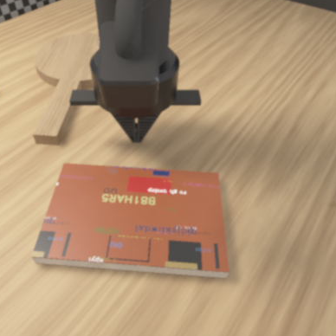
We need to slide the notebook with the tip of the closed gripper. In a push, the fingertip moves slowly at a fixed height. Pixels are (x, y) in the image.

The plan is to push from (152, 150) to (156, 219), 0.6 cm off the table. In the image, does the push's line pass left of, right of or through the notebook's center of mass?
Right of it

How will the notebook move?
It slides, and turns clockwise by about 20° (seen from above).
